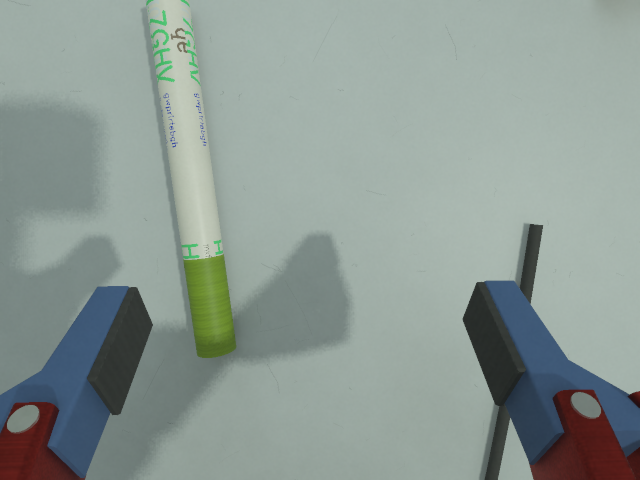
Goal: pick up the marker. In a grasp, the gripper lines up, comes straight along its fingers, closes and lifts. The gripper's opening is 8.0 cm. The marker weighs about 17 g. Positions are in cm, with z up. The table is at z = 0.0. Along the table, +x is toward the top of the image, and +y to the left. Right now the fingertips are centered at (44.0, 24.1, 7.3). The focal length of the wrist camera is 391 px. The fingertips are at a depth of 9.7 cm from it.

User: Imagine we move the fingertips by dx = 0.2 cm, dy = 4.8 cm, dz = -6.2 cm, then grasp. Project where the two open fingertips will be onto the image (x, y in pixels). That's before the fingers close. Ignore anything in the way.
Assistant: (88, 260) and (289, 258)

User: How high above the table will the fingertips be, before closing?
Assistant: 1.1 cm

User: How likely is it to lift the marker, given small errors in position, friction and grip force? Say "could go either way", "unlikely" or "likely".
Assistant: likely
